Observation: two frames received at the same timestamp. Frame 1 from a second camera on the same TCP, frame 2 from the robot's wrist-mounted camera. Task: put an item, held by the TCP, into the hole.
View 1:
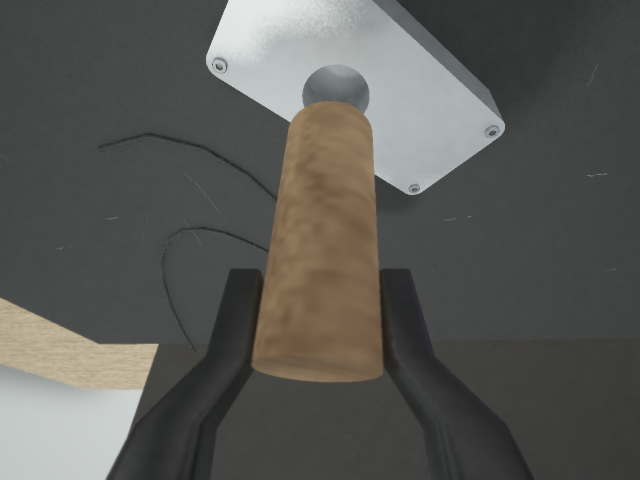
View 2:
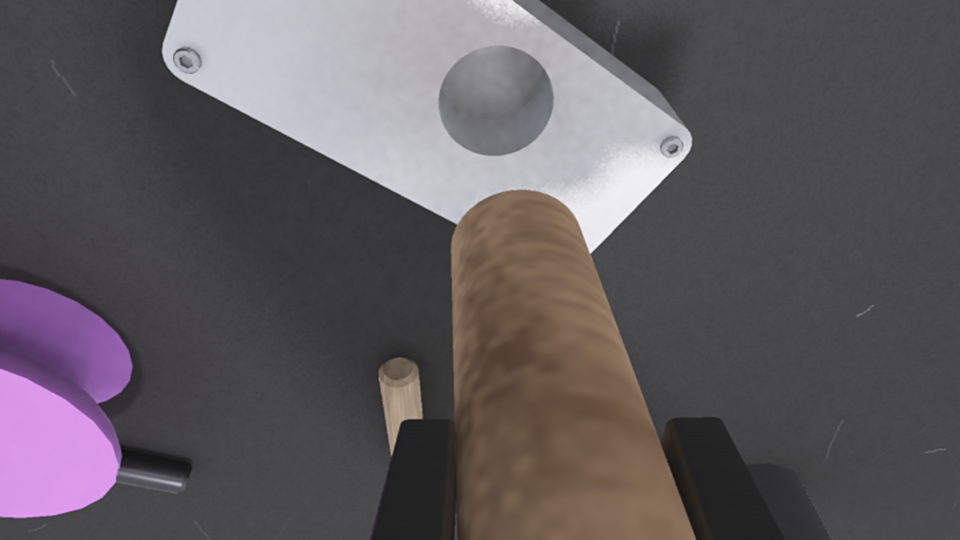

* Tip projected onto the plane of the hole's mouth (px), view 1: (333, 69)
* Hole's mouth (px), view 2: (496, 104)
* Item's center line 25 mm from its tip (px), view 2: (533, 333)
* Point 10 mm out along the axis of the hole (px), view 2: (499, 122)
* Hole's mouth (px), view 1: (335, 98)
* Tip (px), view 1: (330, 138)
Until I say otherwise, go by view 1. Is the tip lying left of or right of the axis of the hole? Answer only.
Left
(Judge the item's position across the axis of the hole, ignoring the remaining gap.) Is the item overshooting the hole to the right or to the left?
left
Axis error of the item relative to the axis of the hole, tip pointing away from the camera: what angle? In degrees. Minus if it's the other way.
-4
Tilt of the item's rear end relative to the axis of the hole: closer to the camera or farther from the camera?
Farther
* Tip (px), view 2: (516, 248)
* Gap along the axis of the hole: 41.3 mm
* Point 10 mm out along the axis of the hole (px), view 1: (335, 112)
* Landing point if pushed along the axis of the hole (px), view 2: (500, 148)
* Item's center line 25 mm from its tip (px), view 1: (326, 202)
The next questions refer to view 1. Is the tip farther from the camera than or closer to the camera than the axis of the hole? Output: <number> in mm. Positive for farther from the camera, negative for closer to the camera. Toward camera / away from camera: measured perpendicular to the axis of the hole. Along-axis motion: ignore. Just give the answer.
-11.6
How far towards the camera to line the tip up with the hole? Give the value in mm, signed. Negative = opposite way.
-11.6
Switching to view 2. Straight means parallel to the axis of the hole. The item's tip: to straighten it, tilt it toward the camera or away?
Toward, by 4°.
